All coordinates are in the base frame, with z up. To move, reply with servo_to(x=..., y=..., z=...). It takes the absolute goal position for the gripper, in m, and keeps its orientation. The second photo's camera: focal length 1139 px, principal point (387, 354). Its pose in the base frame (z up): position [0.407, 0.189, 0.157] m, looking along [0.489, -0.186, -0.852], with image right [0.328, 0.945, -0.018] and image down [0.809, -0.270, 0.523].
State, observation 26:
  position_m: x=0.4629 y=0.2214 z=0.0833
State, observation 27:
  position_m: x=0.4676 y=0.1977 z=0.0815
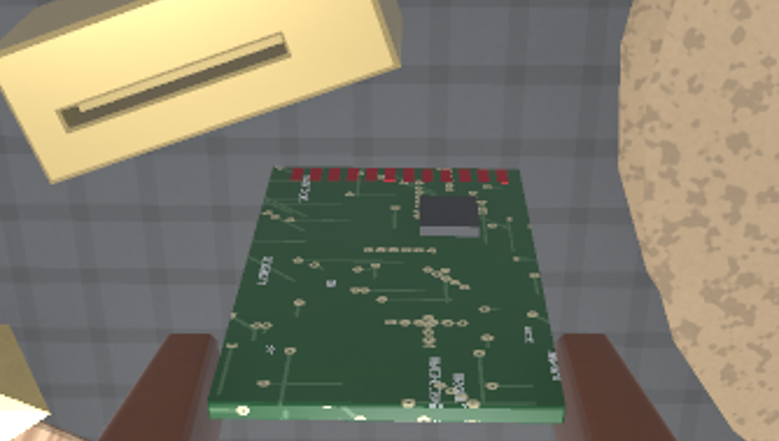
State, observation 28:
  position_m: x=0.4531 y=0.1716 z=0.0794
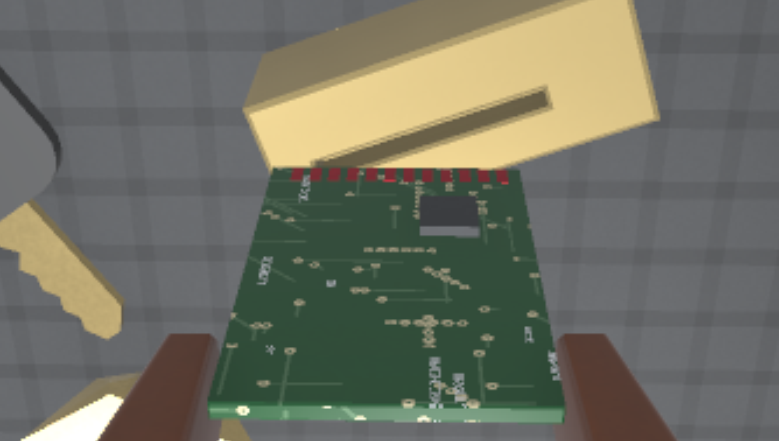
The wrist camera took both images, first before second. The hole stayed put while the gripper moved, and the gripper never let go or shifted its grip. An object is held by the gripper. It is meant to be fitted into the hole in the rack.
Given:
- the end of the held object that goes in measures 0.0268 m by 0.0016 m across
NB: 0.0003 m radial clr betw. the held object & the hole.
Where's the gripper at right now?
x=0.4531 y=0.1716 z=0.0794

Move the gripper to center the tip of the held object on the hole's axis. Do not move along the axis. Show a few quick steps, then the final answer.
Now at x=0.4531 y=0.1716 z=0.0794
Move by x=-0.0004 y=0.0041 z=0.0000
x: 0.4531 - 0.0004 = 0.4527
y: 0.1716 + 0.0041 = 0.1757
z: 0.0794 + 0.0000 = 0.0794
So: servo_to(x=0.4527, y=0.1757, z=0.0794)
